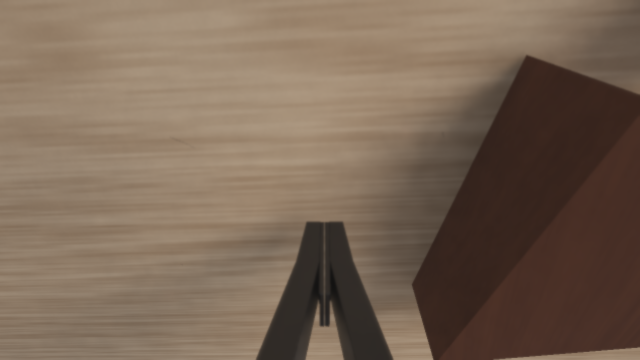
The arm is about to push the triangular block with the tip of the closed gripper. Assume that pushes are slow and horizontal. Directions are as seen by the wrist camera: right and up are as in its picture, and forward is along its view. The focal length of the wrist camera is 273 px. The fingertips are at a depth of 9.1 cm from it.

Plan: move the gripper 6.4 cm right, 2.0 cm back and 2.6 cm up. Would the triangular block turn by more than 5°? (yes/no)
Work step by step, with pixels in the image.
The push goes from (324, 238) to (570, 154).
In the image, it goes mostly right.
The center of mass is at (521, 261). Projected to the push's height, it's at (516, 254).
The push's line passes above the center of mass.
Pushing right, above the center of mass, turns it clockwise.
Answer: yes

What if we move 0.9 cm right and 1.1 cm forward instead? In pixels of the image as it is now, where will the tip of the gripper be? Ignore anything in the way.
(348, 232)

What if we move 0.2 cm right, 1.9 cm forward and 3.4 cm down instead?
(328, 312)
